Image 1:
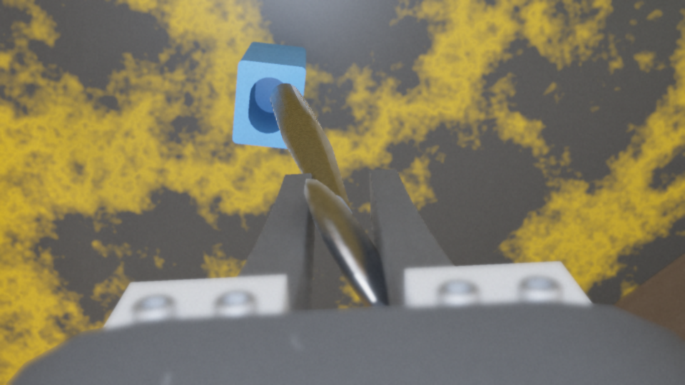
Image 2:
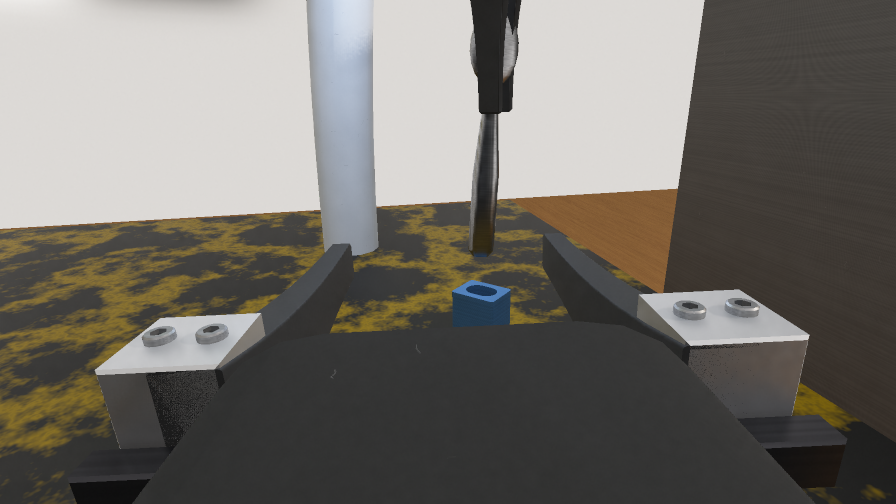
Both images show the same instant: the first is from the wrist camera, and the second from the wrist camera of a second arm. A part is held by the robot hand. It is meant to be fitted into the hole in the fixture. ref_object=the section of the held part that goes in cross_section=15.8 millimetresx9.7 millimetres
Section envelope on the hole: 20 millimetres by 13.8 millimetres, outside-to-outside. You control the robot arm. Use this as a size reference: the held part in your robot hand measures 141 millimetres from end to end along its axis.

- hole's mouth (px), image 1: [268, 105]
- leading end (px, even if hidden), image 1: [290, 103]
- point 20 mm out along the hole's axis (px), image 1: [265, 118]
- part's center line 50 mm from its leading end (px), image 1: [307, 143]
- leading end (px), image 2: [480, 255]
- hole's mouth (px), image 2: [481, 290]
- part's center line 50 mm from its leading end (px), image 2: [485, 174]
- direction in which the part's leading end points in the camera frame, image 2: [-0.05, 0.97, 0.23]
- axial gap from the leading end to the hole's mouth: 19.3 mm
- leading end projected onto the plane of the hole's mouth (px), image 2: [480, 284]
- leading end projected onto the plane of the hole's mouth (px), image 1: [291, 92]
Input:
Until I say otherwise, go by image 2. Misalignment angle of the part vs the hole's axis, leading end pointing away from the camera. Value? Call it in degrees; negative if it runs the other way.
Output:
-6
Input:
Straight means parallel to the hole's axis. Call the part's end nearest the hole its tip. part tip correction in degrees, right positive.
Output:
3
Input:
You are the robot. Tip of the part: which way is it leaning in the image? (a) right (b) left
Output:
b
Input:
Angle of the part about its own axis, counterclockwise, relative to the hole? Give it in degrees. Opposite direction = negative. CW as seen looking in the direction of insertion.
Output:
41
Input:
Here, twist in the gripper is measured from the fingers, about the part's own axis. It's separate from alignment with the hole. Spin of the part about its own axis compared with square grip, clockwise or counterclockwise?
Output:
counterclockwise
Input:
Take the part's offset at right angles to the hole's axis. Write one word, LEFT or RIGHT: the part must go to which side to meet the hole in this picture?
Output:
RIGHT
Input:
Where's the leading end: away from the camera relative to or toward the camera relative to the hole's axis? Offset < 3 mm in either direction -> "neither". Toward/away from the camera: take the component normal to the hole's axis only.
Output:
away
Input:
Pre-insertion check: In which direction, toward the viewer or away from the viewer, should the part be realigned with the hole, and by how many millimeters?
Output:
Toward the viewer, 9.2 mm
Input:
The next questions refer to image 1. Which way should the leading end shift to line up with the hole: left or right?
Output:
left
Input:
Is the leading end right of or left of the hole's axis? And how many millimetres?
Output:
right, 8.0 mm
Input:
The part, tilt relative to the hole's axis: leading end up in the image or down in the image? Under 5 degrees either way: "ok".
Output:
ok
